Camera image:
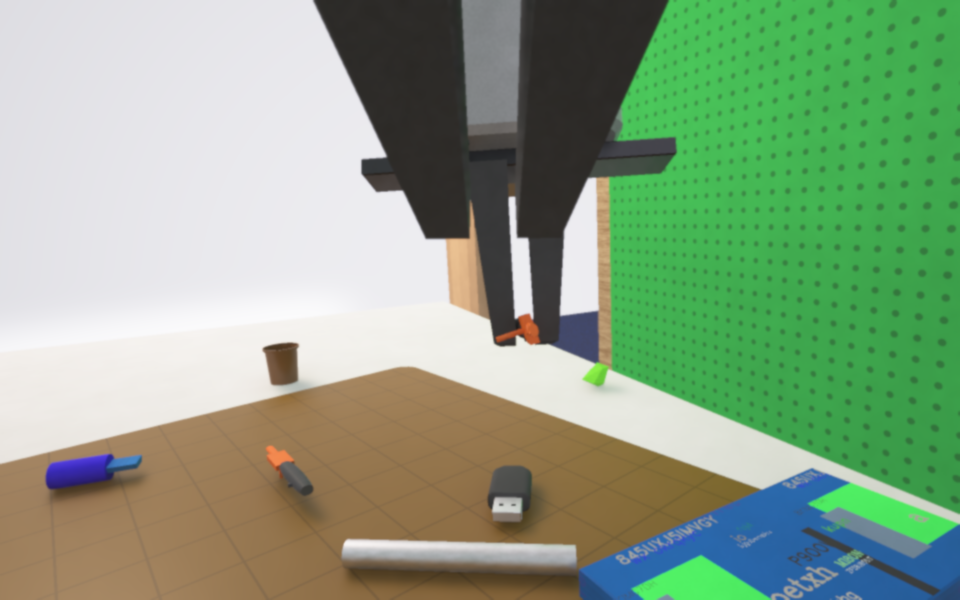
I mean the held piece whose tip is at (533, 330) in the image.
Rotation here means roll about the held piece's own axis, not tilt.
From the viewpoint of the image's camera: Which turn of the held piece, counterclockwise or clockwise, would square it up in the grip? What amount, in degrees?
clockwise, 16 degrees

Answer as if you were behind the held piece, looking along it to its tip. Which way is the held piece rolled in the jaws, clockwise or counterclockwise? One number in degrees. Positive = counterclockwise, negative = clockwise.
-16

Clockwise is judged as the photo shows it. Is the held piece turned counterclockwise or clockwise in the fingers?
counterclockwise

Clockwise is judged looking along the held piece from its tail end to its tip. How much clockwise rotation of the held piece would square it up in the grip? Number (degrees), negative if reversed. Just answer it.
-16
